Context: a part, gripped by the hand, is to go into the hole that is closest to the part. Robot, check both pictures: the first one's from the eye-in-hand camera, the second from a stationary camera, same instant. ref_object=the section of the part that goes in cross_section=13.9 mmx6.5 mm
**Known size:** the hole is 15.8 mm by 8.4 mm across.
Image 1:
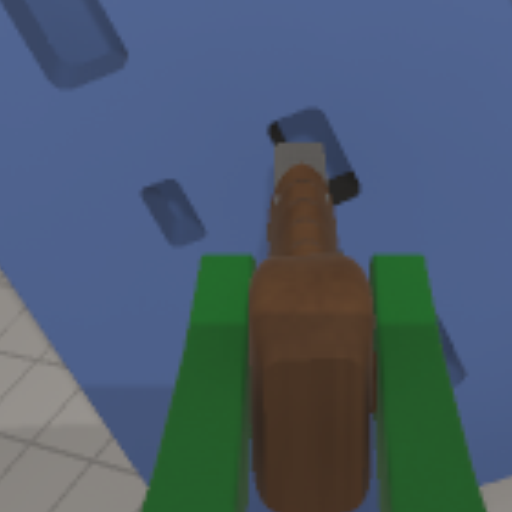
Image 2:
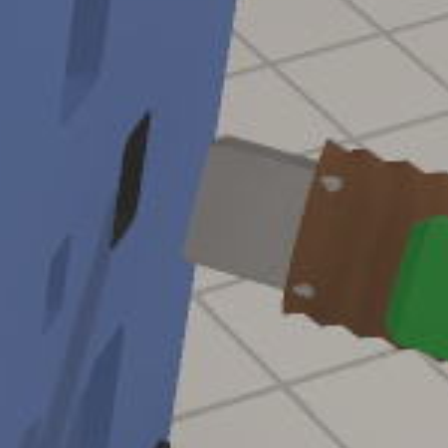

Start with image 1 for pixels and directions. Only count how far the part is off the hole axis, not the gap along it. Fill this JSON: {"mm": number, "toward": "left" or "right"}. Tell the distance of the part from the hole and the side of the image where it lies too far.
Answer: {"mm": 2.1, "toward": "left"}
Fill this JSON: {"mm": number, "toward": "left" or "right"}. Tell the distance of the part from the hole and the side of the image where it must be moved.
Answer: {"mm": 2.1, "toward": "right"}
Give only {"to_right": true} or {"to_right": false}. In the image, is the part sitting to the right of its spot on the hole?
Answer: {"to_right": false}
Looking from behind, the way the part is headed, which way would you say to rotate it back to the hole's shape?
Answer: Counterclockwise.
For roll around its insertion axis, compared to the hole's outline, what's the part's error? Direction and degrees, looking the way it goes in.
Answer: Clockwise 24°
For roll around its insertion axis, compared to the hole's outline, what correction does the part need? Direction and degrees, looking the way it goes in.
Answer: Counterclockwise 24°
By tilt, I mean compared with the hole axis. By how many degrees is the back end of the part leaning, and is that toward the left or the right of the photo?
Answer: 2°, toward the right.
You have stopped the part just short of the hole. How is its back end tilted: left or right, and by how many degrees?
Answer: Right, 2°
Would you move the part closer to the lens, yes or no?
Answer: No
